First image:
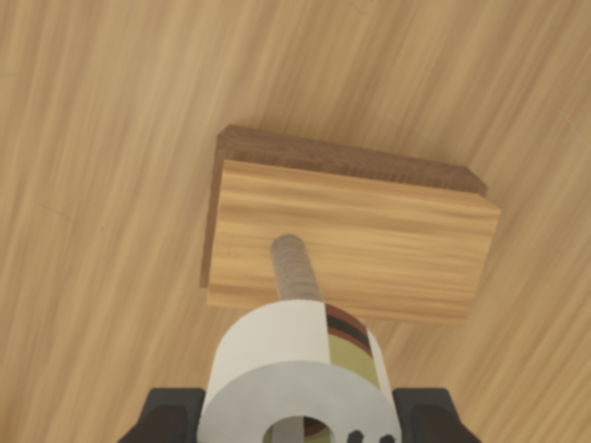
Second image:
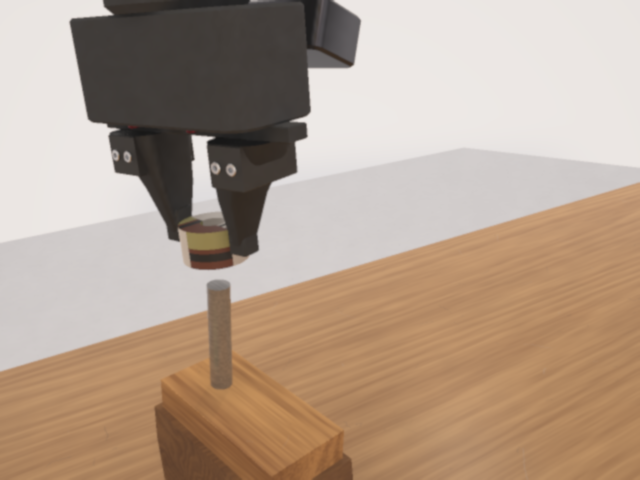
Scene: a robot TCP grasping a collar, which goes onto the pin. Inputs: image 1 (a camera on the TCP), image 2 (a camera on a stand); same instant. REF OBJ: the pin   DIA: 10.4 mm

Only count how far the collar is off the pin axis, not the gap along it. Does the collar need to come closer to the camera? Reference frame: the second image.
Yes.
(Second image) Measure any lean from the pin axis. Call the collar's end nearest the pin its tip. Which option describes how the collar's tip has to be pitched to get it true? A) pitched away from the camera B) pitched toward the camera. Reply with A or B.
A
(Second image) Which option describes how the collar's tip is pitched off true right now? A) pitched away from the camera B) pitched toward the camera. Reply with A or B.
B
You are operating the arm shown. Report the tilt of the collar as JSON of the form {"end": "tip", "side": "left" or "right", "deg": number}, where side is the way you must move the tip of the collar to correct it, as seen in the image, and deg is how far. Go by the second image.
{"end": "tip", "side": "left", "deg": 5}
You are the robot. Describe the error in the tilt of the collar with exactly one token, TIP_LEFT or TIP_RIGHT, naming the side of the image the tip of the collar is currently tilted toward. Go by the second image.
TIP_RIGHT
